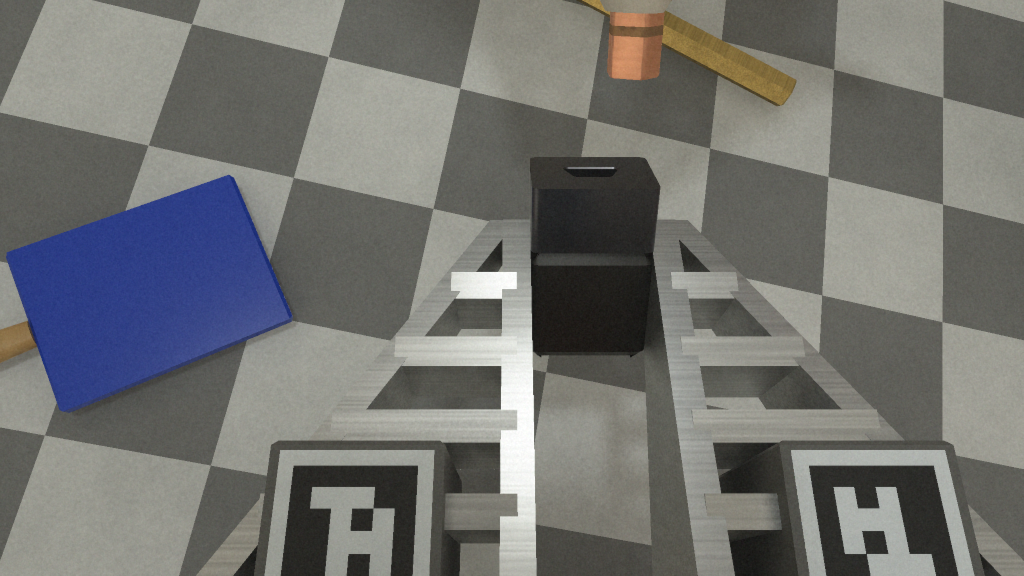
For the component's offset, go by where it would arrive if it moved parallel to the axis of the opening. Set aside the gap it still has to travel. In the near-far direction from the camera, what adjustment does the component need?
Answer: Move it nearer the camera.
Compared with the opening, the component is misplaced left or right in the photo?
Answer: Right
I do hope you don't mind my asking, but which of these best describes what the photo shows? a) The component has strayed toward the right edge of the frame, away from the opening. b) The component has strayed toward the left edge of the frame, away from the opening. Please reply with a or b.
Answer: a
